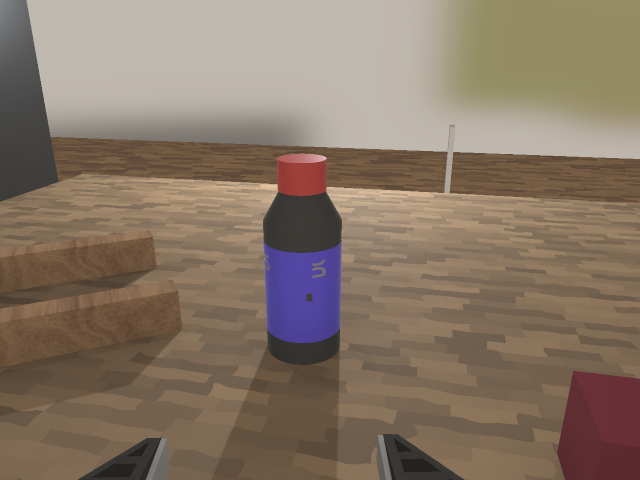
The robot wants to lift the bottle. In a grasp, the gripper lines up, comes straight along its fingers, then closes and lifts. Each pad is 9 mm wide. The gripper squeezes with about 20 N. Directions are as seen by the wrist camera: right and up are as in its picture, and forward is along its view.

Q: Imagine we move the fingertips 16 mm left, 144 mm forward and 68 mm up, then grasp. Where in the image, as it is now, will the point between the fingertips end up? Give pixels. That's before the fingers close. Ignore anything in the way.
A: (267, 220)

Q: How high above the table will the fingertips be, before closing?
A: 88 mm

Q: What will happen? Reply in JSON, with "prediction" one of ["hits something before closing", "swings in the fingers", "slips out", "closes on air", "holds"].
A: {"prediction": "hits something before closing"}

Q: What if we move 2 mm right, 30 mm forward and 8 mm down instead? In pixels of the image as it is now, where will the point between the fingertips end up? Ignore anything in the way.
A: (288, 436)

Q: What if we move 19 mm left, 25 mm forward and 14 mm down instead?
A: (220, 460)
